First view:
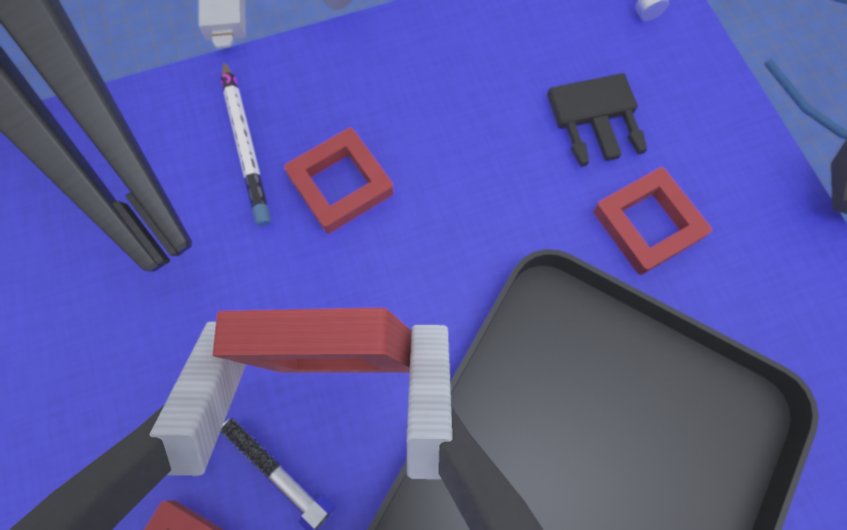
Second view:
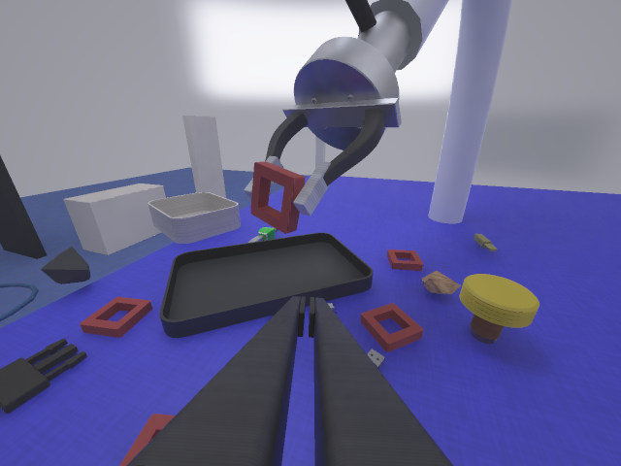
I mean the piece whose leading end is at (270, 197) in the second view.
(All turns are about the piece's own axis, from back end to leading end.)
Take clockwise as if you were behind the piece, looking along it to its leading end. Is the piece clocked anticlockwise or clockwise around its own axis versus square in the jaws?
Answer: Anticlockwise

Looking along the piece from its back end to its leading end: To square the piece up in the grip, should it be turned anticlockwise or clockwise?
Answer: Clockwise

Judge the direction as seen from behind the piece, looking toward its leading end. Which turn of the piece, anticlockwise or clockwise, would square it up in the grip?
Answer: Clockwise

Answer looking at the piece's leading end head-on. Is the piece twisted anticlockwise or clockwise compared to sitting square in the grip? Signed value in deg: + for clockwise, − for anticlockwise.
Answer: +10
